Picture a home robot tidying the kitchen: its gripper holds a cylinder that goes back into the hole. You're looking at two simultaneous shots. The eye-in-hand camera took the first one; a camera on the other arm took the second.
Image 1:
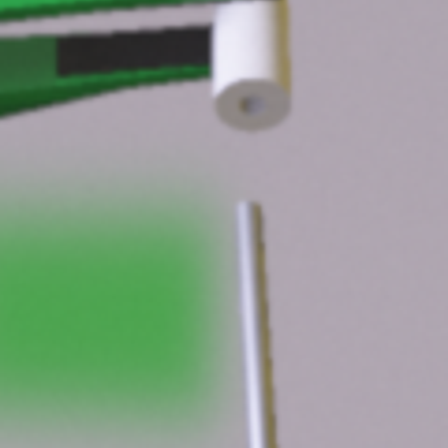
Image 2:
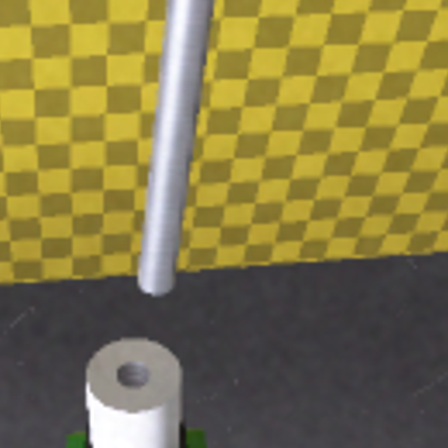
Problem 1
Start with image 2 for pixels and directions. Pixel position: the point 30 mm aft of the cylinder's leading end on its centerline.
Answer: (184, 56)
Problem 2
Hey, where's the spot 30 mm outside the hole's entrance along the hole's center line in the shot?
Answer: (127, 207)
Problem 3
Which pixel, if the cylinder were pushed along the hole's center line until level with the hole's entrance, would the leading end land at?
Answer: (156, 379)
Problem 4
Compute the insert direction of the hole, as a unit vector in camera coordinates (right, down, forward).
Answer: [0.02, 0.65, 0.76]
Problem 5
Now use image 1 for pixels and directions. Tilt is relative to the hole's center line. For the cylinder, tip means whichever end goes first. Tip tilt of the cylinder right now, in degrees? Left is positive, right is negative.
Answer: +3°
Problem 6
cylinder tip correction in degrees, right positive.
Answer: 3
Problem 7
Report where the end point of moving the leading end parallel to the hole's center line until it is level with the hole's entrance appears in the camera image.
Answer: (247, 118)
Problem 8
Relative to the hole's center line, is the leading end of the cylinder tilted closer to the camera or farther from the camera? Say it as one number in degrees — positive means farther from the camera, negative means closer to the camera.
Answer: -6
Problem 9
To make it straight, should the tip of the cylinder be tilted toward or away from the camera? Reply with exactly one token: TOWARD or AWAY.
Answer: AWAY
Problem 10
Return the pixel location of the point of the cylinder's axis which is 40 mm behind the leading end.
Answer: (262, 443)
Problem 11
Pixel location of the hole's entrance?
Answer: (252, 105)
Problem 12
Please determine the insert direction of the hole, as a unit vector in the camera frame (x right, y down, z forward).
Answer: [-0.01, -0.89, 0.46]
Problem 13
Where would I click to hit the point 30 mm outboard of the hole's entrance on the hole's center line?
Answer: (254, 254)
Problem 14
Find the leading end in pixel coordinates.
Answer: (248, 208)
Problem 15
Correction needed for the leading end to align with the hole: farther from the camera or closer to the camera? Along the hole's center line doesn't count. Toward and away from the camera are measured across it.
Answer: Closer
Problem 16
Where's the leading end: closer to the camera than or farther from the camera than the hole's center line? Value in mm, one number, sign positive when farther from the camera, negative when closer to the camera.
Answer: +3.1
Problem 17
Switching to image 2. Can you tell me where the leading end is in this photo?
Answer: (156, 281)
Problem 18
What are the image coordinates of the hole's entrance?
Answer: (133, 374)
